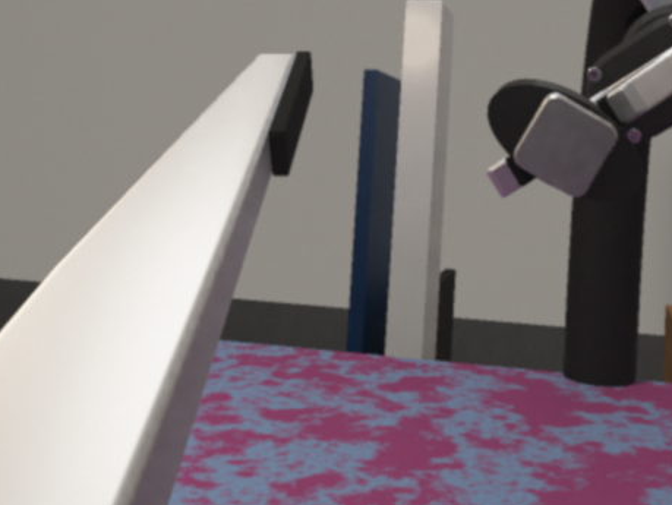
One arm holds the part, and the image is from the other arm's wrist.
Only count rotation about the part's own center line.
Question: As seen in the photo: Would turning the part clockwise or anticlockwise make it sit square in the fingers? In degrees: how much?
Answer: 25° clockwise
